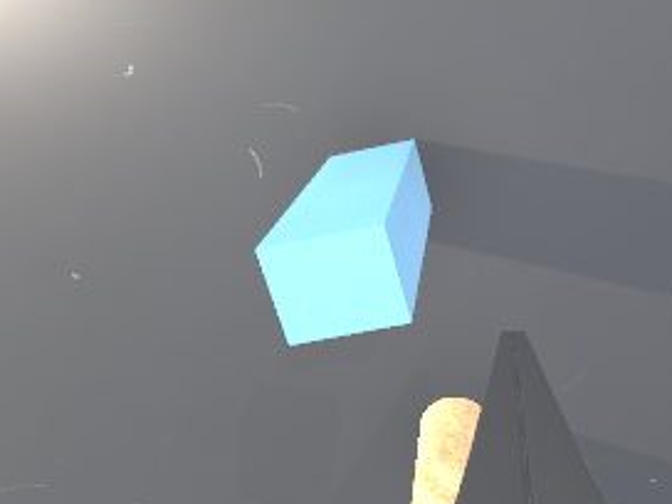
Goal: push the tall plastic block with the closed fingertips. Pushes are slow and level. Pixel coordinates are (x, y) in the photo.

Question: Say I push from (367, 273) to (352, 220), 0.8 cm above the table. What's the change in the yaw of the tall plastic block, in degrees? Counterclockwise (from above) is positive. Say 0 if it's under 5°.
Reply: -18
